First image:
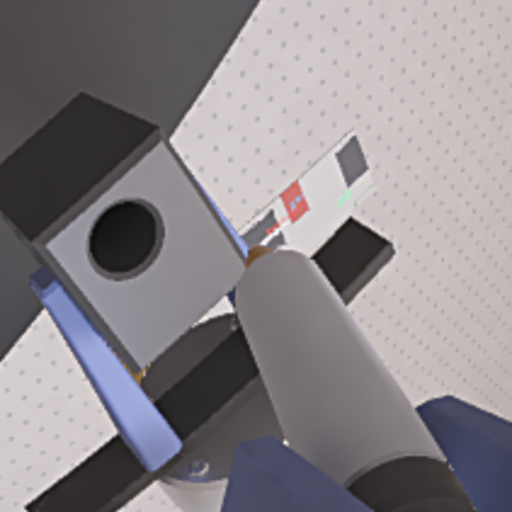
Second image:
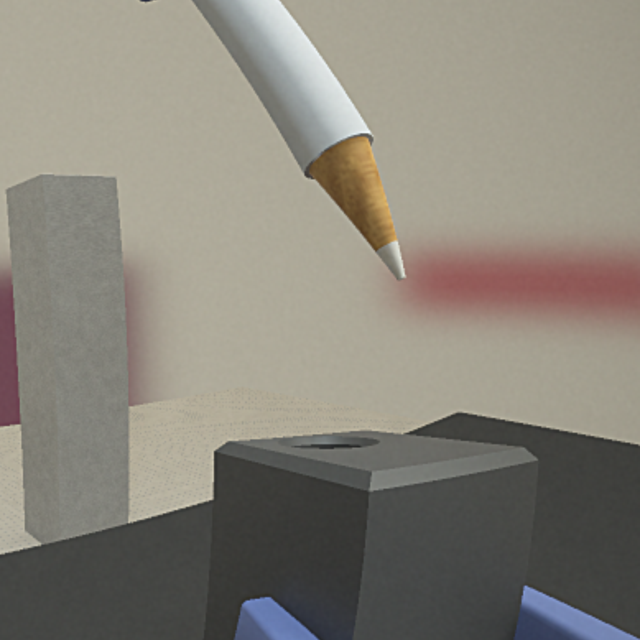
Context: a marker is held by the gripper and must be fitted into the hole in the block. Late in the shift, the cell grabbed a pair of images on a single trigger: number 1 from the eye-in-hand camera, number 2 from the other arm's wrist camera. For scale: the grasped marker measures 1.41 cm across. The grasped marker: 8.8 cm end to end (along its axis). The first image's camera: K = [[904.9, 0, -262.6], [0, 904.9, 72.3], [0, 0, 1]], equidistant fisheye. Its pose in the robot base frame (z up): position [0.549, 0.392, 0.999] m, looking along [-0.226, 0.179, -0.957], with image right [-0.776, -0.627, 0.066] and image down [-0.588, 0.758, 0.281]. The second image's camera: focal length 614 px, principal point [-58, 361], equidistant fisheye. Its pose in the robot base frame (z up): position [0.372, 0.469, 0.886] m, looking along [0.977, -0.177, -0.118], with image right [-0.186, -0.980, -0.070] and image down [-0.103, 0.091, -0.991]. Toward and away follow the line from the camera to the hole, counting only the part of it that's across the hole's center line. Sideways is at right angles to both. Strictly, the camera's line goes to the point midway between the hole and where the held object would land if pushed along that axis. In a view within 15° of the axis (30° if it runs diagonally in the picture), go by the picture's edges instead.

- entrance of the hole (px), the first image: [126, 239]
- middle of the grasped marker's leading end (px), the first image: [252, 246]
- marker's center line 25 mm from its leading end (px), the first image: [283, 301]
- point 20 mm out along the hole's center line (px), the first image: [172, 275]
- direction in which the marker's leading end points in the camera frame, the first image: [0.35, -0.13, 0.93]
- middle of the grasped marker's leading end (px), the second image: [401, 278]
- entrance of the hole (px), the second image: [328, 442]
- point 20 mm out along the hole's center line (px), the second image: [325, 309]
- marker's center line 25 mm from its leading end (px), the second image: [331, 143]
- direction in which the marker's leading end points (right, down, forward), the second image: [0.29, 0.92, -0.26]
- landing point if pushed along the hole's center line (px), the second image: [407, 437]
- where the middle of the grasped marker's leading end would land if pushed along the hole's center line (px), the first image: [187, 207]
